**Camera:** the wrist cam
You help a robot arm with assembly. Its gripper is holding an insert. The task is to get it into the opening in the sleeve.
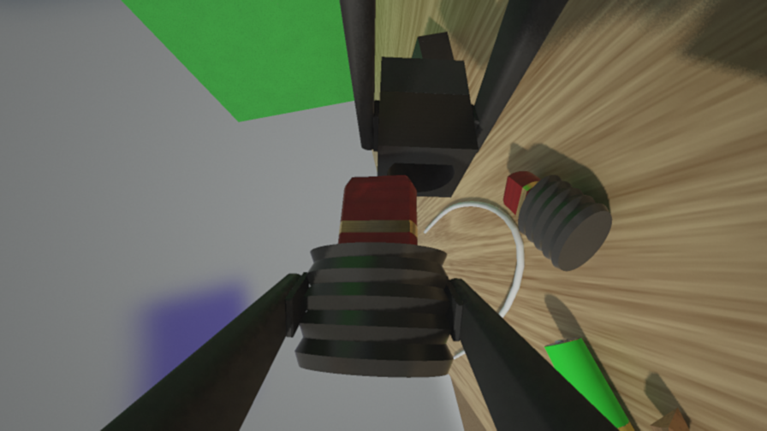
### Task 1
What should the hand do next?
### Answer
Turn the insert 9° clockwise, as seen from its tail end. Move the insert 14.5 mm right and 10.0 mm to the far side. Then slide it straight in.

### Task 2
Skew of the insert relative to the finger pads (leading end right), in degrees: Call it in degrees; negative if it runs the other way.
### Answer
1

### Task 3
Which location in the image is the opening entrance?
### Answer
(420, 175)

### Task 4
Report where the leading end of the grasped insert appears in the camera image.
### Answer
(380, 185)

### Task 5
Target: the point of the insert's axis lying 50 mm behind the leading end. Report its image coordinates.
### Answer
(372, 347)

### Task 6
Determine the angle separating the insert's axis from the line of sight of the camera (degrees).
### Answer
60°

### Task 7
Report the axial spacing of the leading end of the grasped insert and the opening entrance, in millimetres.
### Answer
10.3 mm

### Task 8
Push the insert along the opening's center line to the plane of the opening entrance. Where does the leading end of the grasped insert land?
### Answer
(381, 161)

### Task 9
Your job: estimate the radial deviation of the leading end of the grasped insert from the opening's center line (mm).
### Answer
17.6 mm
